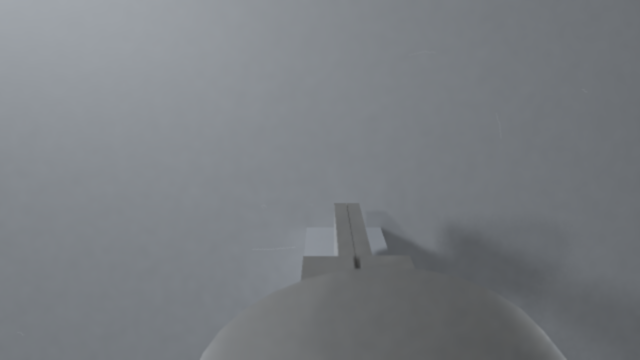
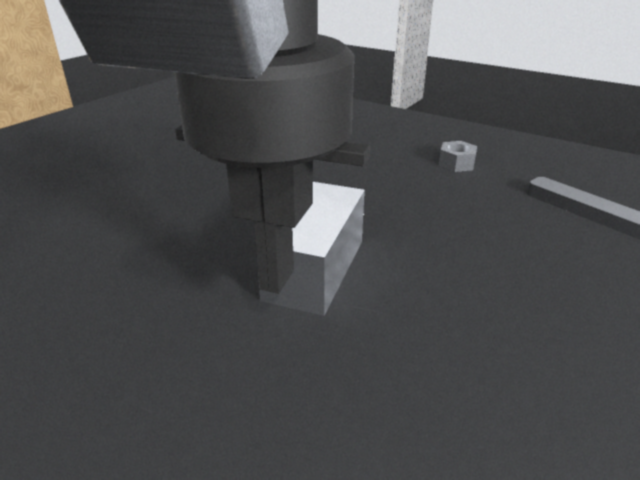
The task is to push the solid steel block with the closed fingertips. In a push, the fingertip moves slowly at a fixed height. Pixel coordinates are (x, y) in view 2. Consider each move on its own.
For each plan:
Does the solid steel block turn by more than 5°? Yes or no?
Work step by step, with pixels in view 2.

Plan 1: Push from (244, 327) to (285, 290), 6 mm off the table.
Center of mass: (315, 242)
The line of the push goes through the center of mass.
That leaves almost no lever to turn it.
Answer: No

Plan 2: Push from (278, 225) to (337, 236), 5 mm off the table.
Center of mass: (315, 242)
Looking along the push, its line passes 37 mm left of the center of mass.
Pushing on the left turns it clockwise.
Answer: Yes

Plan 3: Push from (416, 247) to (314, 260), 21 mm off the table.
Center of mass: (315, 242)
Looking along the push, its line passes 19 mm left of the center of mass.
Pushing on the left turns it clockwise.
Answer: Yes

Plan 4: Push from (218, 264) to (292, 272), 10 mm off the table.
Center of mass: (315, 242)
Looking along the push, its line passes 20 mm right of the center of mass.
Pushing on the right turns it counterclockwise.
Answer: Yes

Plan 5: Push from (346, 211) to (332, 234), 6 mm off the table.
Center of mass: (315, 242)
The line of the push goes through the center of mass.
That leaves almost no lever to turn it.
Answer: No

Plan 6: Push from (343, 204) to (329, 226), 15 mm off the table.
Center of mass: (315, 242)
The line of the push goes through the center of mass.
That leaves almost no lever to turn it.
Answer: No
